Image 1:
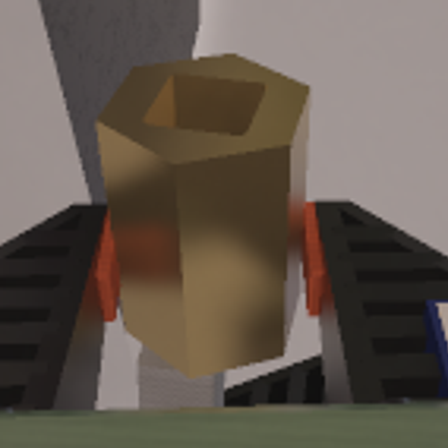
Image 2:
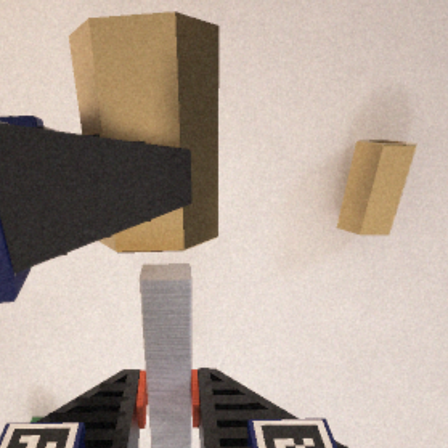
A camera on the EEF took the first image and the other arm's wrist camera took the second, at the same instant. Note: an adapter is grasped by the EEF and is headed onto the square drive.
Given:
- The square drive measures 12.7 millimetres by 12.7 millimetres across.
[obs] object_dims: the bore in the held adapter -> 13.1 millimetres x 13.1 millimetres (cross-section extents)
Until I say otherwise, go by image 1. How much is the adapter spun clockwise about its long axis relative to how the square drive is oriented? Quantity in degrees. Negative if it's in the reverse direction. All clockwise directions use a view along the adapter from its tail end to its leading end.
4

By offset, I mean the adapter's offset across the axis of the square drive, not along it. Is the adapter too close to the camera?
Yes.

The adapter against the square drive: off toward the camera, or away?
toward the camera

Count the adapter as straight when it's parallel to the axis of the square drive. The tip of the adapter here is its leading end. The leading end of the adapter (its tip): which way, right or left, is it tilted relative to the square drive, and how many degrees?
Right, 3°

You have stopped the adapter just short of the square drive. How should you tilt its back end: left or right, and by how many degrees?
Right, 3°
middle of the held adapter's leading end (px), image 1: [215, 312]
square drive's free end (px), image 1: [183, 342]
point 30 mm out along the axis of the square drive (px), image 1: [183, 191]
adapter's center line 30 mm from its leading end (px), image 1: [208, 149]
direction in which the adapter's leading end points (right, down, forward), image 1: [-0.01, 0.77, 0.64]
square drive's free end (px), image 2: [165, 271]
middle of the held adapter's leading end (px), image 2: [157, 239]
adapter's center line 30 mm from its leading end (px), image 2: [145, 77]
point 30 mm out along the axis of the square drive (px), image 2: [161, 132]
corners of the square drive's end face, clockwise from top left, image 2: [142, 264], [190, 263], [191, 279], [138, 280]
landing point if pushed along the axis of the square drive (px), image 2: [158, 278]
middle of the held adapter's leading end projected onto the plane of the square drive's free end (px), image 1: [213, 353]
